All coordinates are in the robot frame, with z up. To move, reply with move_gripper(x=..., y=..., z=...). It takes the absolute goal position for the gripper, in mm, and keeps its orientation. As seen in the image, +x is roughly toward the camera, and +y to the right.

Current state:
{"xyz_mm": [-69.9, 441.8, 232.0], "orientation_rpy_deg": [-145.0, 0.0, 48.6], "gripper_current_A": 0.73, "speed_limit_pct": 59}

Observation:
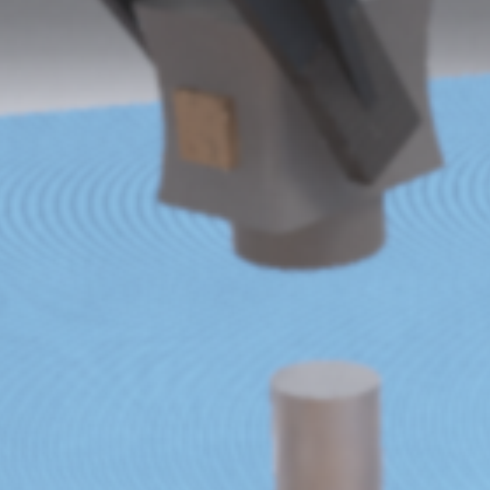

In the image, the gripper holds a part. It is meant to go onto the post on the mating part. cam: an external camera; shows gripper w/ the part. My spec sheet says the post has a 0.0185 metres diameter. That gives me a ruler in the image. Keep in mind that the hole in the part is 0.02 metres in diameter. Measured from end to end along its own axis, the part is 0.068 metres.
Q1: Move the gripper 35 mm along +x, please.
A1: move_gripper(x=-34.9, y=441.8, z=232.0)
